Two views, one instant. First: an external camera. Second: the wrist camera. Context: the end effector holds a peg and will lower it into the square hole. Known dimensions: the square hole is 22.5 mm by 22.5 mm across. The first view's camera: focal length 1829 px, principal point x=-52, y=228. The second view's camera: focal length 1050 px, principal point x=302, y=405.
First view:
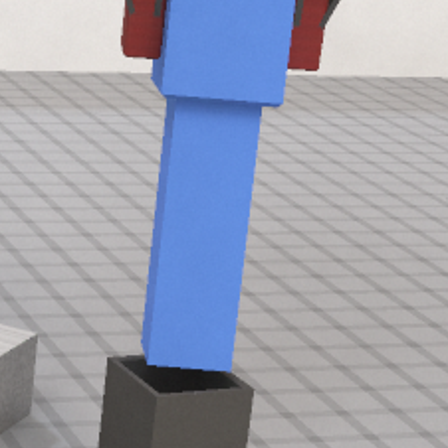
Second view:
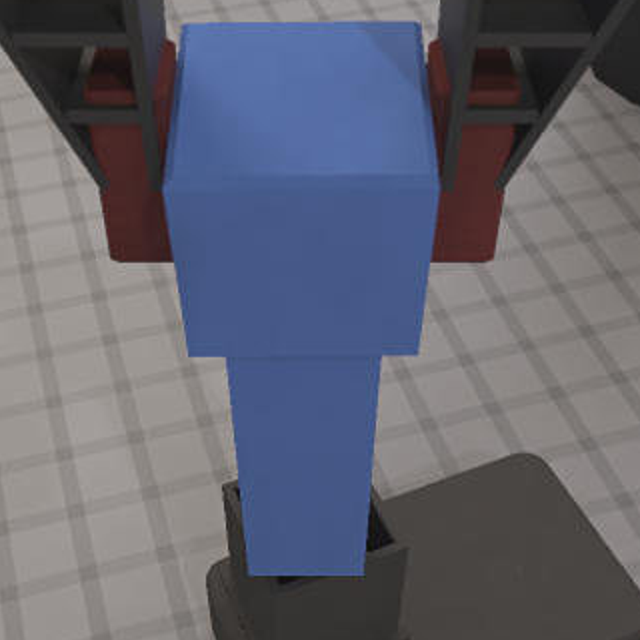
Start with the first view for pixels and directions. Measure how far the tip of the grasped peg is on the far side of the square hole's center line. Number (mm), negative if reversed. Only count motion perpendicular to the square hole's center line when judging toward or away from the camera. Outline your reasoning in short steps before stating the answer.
The first view: leading end at x=184, y=356, square hole at x=179, y=372
The second view: leading end at x=305, y=525, square hole at x=313, y=514
Let g be the gap along the axis, d the offset away from the first view's camera, and s the offset to the right in the first view
s ≈ 0.8 mm
In the first view it looks 4.1 mm out along the axis: 0.94 g + 0.35 d = 4.1
In the second view it looks -1.9 mm out along the axis: 0.57 g - 0.81 d + 0.1 s = -1.9
Solving: g = 2.7 mm, d = 4.4 mm
Answer: 4.4
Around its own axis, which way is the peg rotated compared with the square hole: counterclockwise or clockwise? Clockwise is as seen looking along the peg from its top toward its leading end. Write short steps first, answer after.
Across its leading end, its midline runs from x=144, y=353 to x=225, y=360
Matched to the square hole, that would run from x=148, y=358 to x=220, y=355
So it's rolled about 23° clockwise
Answer: clockwise
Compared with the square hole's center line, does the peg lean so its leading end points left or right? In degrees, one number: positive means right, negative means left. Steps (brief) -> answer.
Leading end at x=184, y=356
50 mm back along its center line: x=207, y=158
If it were straight, that would be at x=208, y=161
The difference has a component of 1.3 px left
At about 4.21 px/mm, that's 1.3 / 4.21 = 0.3 mm
Its top leans asin(0.3 / 50) = 0° that way
Answer: 0
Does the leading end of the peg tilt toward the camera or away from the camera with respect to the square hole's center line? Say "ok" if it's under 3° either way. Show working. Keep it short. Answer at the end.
If it were straight, the peg would be seen about 70° from end-on
It's seen about 75° from end-on
Its top leans 75 - 70 = 5° away from the camera, so its leading end points toward the camera
Answer: toward
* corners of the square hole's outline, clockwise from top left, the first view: x=118, y=359, x=197, y=353, x=243, y=386, x=160, y=393
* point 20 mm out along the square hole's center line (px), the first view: x=188, y=295
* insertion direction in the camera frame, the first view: [-0.07, 0.95, 0.29]
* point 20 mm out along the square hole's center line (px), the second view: x=313, y=447
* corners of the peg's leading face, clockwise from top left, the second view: x=252, y=478, x=359, y=477, x=363, y=575, x=248, y=575
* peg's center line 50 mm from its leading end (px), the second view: x=304, y=351
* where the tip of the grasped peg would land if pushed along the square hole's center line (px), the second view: x=305, y=533
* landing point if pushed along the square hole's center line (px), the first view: x=183, y=367
